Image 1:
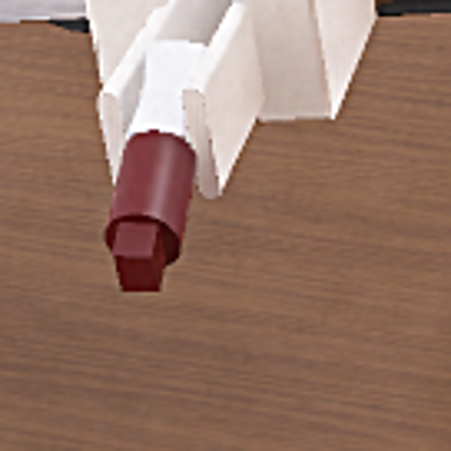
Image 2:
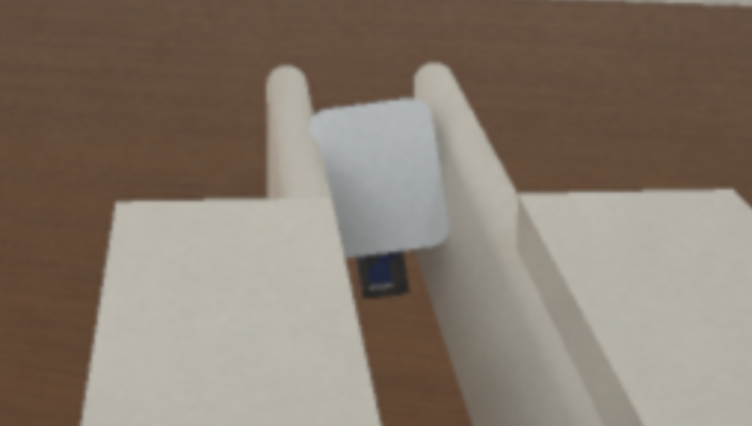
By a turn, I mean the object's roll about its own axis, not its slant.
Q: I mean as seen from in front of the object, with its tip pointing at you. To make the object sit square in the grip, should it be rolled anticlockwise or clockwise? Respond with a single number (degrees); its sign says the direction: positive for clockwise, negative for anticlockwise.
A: -6
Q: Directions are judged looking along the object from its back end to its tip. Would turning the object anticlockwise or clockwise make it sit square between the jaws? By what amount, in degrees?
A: Clockwise, 6 deg
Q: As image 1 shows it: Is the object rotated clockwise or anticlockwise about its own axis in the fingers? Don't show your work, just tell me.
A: Clockwise
